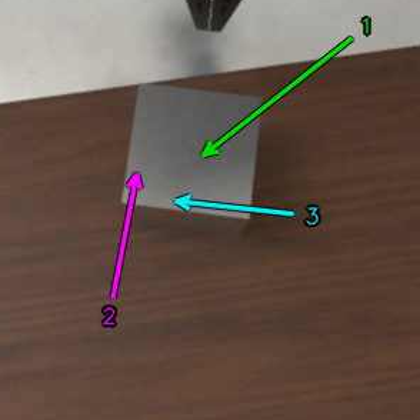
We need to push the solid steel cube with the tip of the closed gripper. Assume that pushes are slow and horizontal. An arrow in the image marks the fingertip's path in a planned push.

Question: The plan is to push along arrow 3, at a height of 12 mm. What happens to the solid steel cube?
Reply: It slides, and turns clockwise by about 20° (seen from above).
